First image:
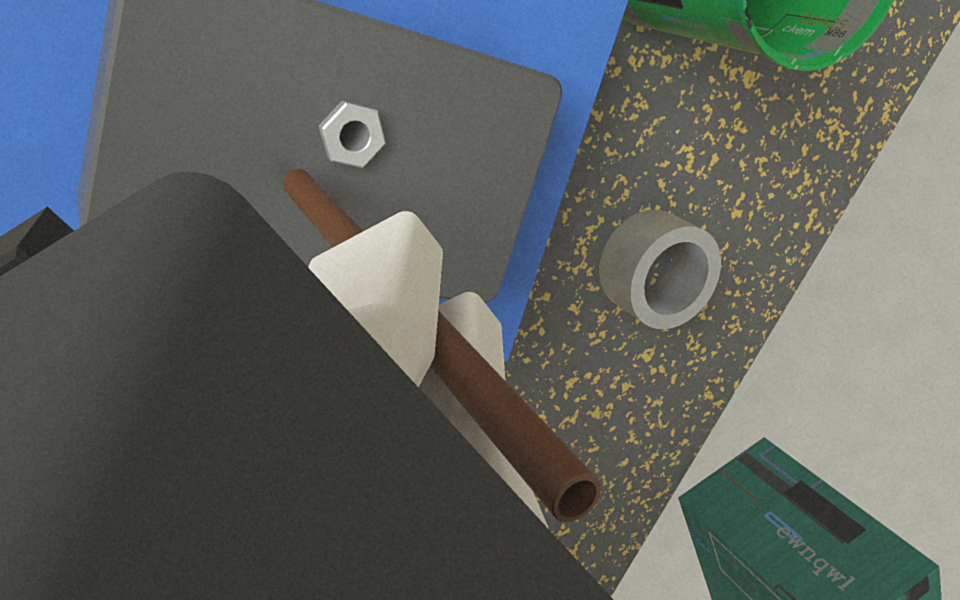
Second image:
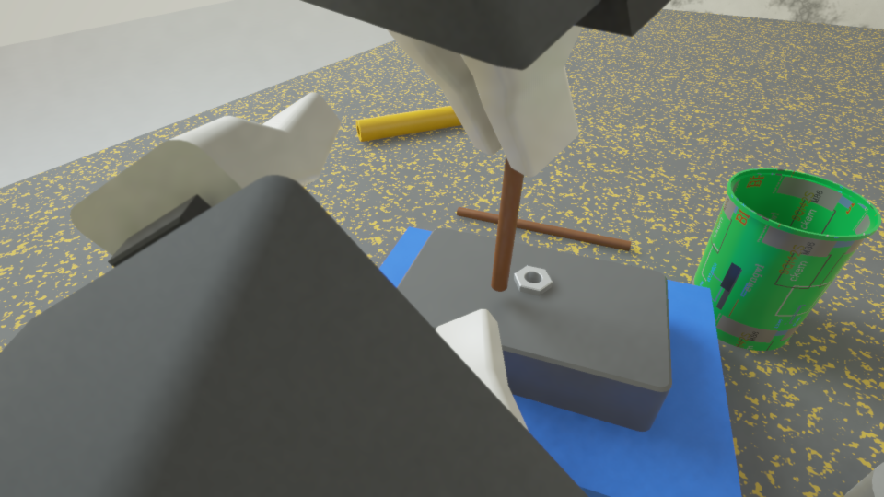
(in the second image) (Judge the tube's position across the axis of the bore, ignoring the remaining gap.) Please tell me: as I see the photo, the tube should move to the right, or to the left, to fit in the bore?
To the right
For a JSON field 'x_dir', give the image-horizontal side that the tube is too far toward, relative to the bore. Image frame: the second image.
left
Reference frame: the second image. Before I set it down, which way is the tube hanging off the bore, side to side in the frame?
Left
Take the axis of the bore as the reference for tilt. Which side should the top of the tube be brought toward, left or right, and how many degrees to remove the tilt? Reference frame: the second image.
Left, 1.5°
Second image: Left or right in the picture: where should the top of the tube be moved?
Left
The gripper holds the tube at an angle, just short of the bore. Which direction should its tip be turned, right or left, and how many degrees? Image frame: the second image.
Right, 1.5 degrees
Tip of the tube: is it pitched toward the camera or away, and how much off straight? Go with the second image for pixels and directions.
Away, 1.8°
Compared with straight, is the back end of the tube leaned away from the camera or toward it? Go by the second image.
Toward the camera
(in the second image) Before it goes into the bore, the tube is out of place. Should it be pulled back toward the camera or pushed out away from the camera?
Pushed out
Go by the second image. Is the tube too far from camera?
No
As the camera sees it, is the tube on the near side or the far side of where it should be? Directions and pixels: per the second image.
the near side
